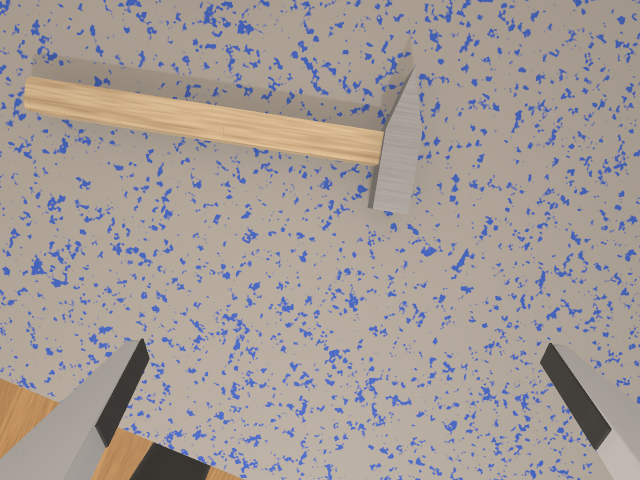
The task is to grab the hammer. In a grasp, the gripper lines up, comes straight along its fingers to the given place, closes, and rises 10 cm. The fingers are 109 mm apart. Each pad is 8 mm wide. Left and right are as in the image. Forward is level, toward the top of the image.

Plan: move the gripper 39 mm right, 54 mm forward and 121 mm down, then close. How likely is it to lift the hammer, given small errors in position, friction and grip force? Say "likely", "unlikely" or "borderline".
likely

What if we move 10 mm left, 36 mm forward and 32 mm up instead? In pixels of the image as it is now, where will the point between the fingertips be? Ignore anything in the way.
(308, 229)

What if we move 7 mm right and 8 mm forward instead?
(373, 323)
